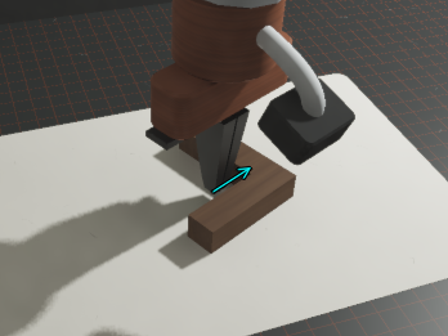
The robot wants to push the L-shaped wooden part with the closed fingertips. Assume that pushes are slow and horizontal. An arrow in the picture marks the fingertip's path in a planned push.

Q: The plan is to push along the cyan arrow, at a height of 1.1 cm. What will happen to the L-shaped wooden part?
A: It slides along with almost no turn.

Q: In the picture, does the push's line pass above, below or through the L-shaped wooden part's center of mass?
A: Through it

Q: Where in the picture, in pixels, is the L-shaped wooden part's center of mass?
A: (233, 180)

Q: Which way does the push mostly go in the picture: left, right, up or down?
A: right

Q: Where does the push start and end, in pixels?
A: From (213, 191) to (249, 168)
